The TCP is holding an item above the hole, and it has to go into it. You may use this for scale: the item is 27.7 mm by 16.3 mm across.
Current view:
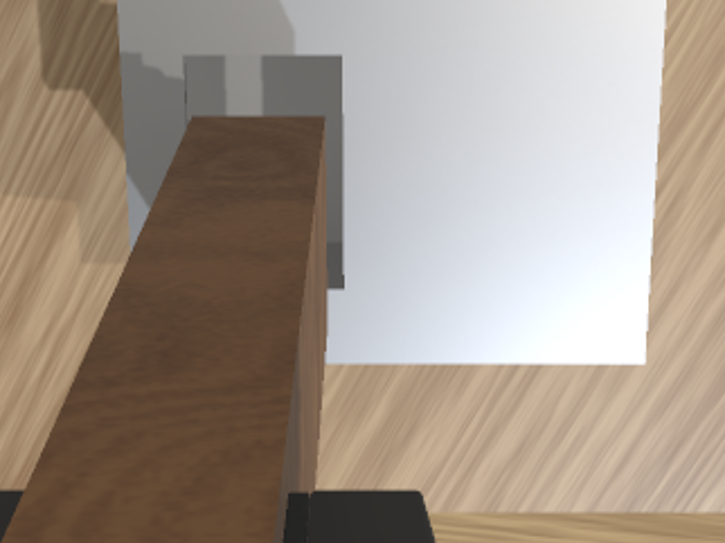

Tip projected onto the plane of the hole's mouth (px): (266, 202)
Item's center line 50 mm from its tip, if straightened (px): (227, 377)

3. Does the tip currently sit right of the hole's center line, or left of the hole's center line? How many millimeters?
Right, 1 mm

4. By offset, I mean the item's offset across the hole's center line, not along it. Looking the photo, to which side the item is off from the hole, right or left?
Right
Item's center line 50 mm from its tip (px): (227, 377)
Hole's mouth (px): (265, 175)
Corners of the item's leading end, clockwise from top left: (191, 116), (325, 116), (327, 328), (200, 328)
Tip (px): (261, 224)
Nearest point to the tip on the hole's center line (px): (260, 197)

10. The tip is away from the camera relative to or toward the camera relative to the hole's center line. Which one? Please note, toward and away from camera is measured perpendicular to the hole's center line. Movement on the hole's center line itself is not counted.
Away
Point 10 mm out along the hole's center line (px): (260, 196)
